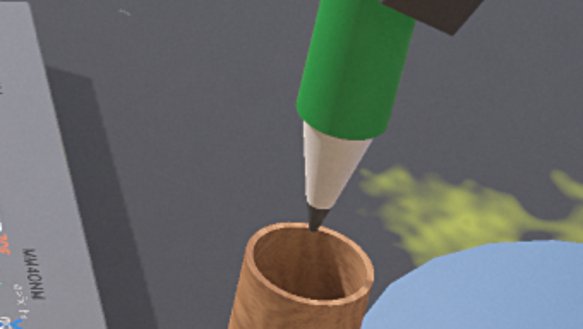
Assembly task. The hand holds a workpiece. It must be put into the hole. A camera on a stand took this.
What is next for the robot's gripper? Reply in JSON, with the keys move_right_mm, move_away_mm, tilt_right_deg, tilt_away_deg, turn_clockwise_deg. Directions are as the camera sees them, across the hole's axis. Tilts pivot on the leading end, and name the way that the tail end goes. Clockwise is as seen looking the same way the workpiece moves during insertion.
{"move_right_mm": 0.8, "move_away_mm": -0.1, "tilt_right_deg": 0, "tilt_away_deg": 0, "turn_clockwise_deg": 0}
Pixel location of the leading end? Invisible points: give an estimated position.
(313, 229)
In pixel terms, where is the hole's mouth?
(309, 262)
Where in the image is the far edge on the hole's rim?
(317, 229)
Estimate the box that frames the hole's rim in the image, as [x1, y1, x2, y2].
[252, 226, 366, 300]
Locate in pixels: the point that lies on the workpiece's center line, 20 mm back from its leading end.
(337, 133)
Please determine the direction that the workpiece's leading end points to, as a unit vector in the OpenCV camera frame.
[-0.10, 0.84, 0.53]
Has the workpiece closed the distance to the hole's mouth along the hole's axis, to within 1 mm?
No
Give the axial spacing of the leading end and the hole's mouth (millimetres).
7.0
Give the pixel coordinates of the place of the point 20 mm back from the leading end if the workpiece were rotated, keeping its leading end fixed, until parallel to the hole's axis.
(336, 133)
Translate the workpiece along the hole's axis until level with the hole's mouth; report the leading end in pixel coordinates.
(305, 261)
